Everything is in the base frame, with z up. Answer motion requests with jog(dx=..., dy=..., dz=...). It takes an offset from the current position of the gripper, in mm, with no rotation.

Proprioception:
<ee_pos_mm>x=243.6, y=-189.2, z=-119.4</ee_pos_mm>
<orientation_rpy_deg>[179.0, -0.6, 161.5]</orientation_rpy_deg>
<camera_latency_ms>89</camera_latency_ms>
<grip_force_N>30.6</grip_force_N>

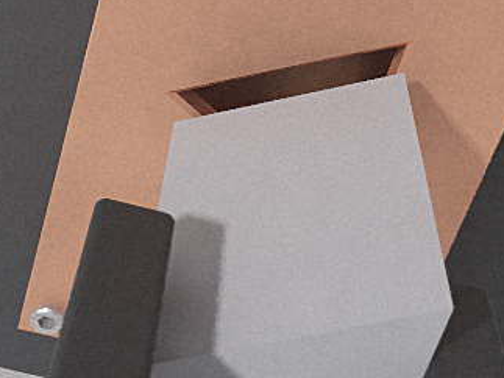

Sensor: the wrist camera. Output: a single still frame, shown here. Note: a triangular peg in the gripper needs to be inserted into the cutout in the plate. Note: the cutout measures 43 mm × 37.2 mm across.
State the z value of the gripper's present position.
-119.4
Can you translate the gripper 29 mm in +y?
jog(dx=0.0, dy=29.0, dz=0.0)
